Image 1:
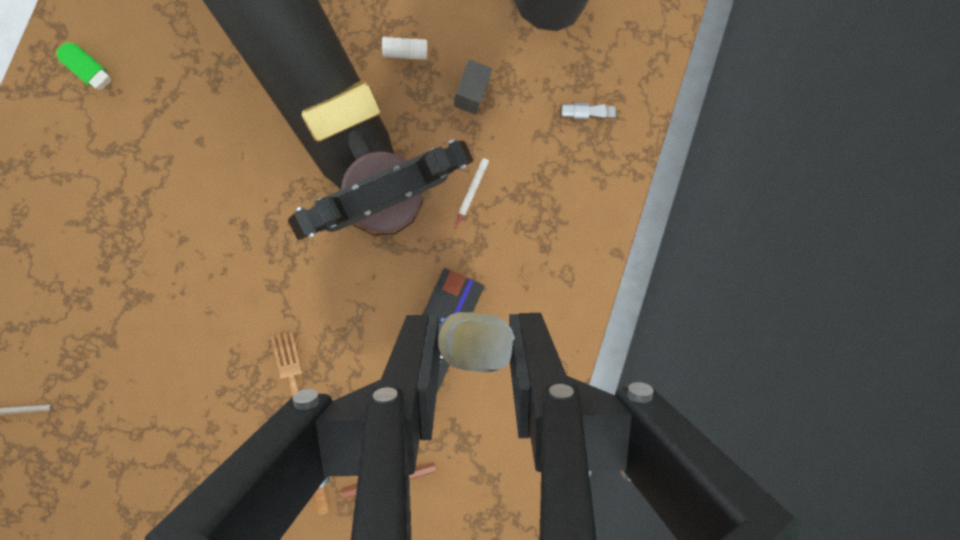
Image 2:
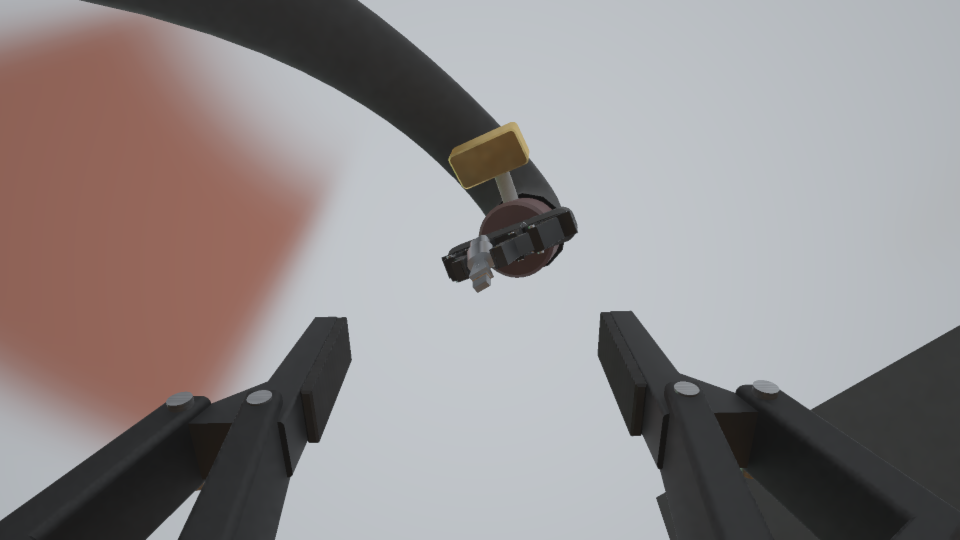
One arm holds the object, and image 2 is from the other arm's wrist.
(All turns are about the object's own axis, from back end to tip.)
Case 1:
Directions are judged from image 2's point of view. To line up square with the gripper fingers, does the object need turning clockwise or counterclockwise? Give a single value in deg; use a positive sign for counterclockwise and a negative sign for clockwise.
-8.5
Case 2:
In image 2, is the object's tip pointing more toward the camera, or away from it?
toward
